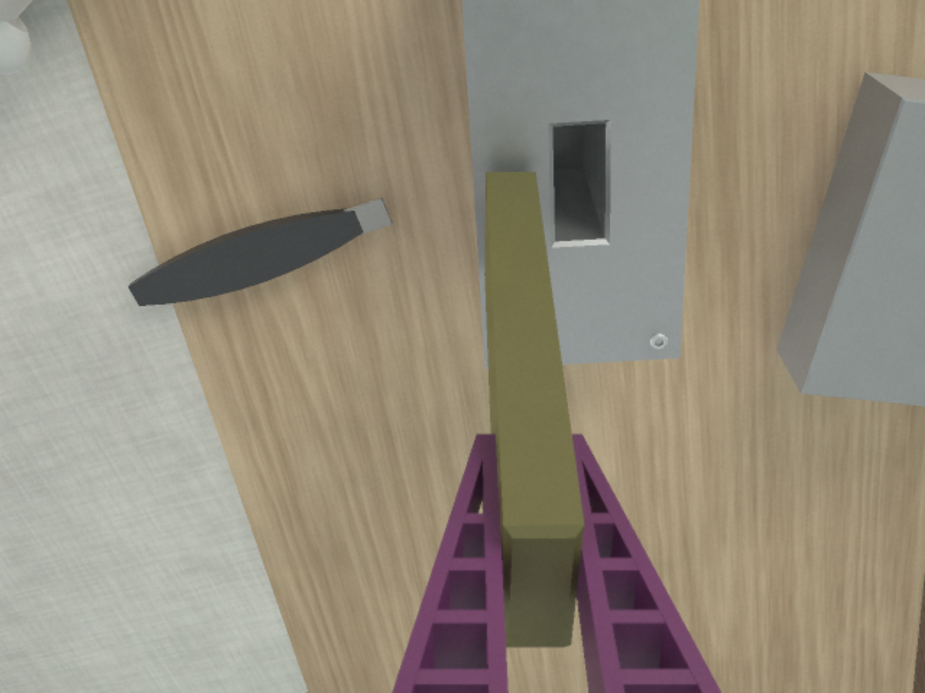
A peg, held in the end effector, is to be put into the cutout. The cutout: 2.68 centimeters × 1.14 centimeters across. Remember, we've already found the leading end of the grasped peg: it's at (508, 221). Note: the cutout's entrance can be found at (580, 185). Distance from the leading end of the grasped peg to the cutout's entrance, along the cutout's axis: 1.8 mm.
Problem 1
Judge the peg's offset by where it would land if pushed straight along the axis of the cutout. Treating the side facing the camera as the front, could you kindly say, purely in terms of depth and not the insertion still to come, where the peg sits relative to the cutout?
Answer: Behind it
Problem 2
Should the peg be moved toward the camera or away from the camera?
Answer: toward the camera
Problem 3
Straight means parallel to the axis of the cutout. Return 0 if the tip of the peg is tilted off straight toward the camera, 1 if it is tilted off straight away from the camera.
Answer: 0
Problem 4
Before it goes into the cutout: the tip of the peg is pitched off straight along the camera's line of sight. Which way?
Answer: Toward the lens
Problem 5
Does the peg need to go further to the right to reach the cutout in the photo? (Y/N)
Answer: Y
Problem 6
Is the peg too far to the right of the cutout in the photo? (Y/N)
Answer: N
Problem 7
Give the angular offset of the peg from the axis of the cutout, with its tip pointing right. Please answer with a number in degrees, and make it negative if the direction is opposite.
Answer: +1
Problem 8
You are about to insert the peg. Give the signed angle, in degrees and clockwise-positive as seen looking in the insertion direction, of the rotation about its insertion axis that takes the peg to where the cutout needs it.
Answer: -4°
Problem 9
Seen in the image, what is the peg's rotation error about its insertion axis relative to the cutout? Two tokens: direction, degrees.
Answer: clockwise 4
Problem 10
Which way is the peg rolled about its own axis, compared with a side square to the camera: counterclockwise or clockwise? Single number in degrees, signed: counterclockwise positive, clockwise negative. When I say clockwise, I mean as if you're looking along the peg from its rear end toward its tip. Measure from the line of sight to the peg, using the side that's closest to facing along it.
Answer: -6
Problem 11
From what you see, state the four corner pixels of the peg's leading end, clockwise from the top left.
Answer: (491, 174), (529, 173), (525, 266), (489, 266)
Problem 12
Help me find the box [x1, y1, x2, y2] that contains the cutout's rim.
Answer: [553, 124, 606, 243]
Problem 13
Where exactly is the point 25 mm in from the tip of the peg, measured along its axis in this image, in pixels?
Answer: (514, 284)
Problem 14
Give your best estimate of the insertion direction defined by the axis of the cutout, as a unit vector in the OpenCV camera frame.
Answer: [0.00, -0.49, 0.87]
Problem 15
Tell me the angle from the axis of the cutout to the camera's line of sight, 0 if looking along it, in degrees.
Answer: 21
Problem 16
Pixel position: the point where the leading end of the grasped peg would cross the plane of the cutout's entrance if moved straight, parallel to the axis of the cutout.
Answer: (508, 218)
